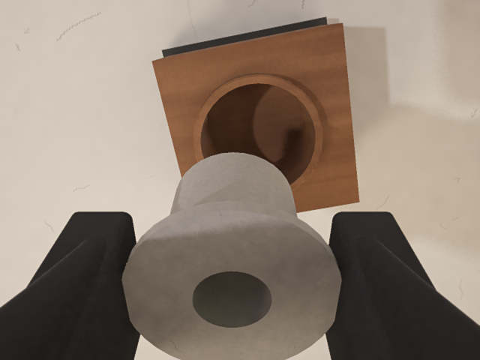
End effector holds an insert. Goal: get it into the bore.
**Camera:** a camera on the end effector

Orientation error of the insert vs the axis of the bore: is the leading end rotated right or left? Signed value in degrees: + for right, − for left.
0.9
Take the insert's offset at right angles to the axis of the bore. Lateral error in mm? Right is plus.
-5.9 mm
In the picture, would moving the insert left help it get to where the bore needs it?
No
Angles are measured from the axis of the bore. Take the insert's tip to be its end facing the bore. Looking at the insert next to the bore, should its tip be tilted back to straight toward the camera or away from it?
Its tip should be tilted back away from the camera.
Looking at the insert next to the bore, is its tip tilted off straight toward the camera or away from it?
Its tip is tilted off toward the camera.
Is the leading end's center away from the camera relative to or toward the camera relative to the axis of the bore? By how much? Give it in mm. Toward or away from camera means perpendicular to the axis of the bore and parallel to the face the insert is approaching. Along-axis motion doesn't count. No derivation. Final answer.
away, 5.3 mm
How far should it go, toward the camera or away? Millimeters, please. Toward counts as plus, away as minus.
+5.3 mm
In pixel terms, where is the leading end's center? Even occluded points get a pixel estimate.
(234, 205)
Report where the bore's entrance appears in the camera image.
(258, 142)
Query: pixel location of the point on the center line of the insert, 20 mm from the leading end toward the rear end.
(232, 286)
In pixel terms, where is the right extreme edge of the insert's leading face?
(293, 202)
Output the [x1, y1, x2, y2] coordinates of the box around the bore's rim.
[200, 83, 315, 194]
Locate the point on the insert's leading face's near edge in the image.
(228, 152)
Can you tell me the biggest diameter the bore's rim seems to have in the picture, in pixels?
115 px
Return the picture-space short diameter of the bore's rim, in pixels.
110 px
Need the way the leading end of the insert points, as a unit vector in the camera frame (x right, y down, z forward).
[0.00, -0.50, 0.87]
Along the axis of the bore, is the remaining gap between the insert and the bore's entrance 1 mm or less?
no
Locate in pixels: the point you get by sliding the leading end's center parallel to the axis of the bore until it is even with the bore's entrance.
(234, 165)
